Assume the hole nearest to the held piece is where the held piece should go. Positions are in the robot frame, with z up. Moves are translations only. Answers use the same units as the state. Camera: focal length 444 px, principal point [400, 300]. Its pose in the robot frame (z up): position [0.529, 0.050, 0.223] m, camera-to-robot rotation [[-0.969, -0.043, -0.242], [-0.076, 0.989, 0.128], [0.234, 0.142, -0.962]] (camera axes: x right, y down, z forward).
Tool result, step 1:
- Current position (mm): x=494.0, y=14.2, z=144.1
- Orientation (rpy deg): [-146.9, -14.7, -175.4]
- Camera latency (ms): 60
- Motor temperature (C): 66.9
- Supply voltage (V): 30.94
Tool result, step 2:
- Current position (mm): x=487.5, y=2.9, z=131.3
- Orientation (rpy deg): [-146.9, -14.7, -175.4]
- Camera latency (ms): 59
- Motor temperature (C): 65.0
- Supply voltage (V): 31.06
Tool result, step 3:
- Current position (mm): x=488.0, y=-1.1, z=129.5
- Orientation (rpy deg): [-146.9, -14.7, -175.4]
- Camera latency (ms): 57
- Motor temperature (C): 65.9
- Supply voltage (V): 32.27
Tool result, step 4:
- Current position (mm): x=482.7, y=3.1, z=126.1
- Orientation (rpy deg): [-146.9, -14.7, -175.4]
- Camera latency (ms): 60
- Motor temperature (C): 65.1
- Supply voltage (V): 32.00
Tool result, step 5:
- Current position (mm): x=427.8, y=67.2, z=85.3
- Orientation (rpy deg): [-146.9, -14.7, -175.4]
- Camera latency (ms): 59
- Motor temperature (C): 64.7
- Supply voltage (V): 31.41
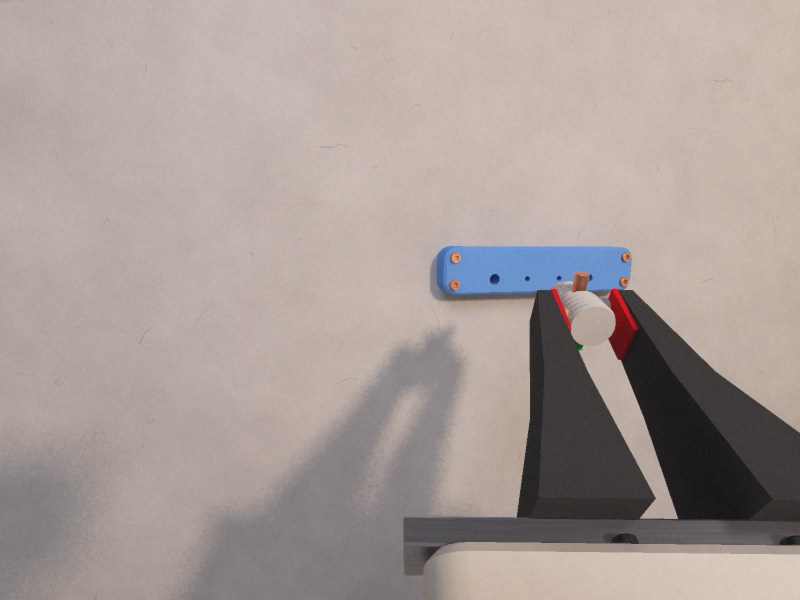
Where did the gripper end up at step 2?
x=487.5, y=2.9, z=131.3
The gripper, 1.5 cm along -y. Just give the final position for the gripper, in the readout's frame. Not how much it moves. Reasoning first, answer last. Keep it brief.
Now at x=427.8, y=67.2, z=85.3
Move by x=0.0, y=-15.0, z=0.0
x: 427.8 + 0.0 = 427.8
y: 67.2 - 15.0 = 52.2
z: 85.3 + 0.0 = 85.3
Answer: x=427.8, y=52.2, z=85.3
